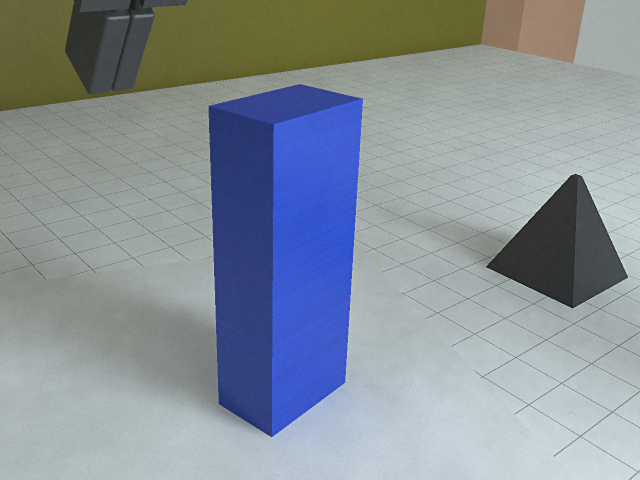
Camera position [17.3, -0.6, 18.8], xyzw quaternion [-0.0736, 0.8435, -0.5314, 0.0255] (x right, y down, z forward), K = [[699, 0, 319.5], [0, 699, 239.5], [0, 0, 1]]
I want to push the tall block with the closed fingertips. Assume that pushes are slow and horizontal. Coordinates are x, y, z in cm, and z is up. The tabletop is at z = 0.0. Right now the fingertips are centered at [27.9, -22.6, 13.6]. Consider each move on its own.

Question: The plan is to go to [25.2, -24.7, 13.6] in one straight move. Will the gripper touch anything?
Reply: No

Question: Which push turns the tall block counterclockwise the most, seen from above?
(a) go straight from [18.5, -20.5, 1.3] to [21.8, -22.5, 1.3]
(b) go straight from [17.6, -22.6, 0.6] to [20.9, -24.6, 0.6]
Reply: (b)

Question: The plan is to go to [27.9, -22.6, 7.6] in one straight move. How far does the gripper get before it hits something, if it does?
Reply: All the way

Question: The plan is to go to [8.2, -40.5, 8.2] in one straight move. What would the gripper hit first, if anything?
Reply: The tall block

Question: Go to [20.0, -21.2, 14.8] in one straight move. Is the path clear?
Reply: Yes.
